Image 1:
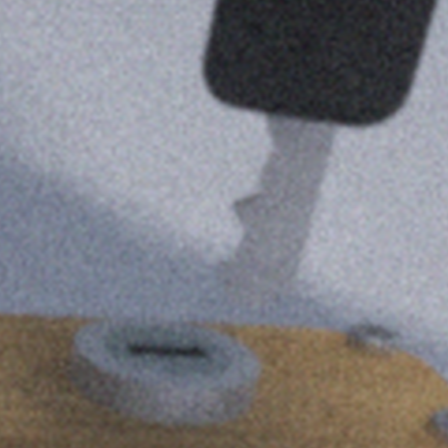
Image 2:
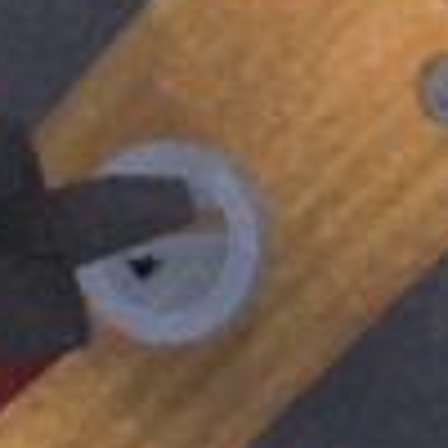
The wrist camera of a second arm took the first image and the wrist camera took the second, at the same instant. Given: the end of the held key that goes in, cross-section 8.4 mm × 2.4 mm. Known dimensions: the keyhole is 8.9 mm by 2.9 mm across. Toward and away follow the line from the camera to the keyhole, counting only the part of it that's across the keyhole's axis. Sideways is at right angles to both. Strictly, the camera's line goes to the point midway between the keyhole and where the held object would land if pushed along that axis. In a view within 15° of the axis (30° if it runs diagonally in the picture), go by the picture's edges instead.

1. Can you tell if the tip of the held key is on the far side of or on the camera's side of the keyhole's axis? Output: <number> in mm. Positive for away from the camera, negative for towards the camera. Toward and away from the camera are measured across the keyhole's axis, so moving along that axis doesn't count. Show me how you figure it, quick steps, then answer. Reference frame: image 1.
Image 1: leading end at (247, 304), keyhole at (166, 351)
Image 2: leading end at (200, 234), keyhole at (162, 242)
Let g be the gap along the axis, d the offset away from image 1's camera, and s the offset to the right in image 1
s ≈ 7.2 mm
In image 1 it looks 6.4 mm out along the axis: 0.93 g + 0.36 d - 0.01 s = 6.4
In image 2 it looks -0.6 mm across the axis (down is positive): -0.93 d - 0.36 s = -0.6
Solving: g = 7.8 mm, d = -2.1 mm
=> -2.1
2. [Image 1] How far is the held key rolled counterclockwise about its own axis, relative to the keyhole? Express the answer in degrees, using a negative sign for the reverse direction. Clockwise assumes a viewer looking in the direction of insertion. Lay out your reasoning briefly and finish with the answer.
Across its leading end, its midline runs from (235, 301) to (259, 306)
Matched to the keyhole, that would run from (236, 303) to (259, 304)
So it's rolled about 25° clockwise
=> -25
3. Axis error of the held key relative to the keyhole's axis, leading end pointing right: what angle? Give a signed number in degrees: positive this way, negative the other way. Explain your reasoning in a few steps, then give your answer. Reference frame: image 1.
Leading end at (247, 304)
30 mm back along its center line: (320, 16)
If it were straight, that would be at (320, 16)
The difference has a component of 0.0 px right
At about 10.69 px/mm, that's 0.0 / 10.69 = 0.0 mm
Its back end leans asin(0.0 / 30) = 0° that way
=> 0
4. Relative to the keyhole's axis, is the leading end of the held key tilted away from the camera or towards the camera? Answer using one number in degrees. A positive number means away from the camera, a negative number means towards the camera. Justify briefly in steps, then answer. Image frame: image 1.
If it were straight, the held key would be seen about 71° from end-on
It's seen about 71° from end-on
Its back end leans 71 - 71 = 0°
=> 0
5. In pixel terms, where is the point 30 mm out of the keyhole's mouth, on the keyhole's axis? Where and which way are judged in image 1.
(228, 81)
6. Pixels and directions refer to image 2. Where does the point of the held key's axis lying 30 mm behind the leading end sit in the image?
(50, 239)
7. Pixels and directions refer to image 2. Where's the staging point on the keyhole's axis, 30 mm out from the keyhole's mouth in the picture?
(16, 248)
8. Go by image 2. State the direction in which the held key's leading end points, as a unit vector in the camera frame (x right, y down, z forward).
[0.51, 0.00, 0.86]
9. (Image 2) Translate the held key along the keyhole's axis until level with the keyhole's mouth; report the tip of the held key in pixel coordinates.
(231, 233)
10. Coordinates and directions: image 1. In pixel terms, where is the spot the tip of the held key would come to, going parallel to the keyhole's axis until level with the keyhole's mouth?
(231, 370)
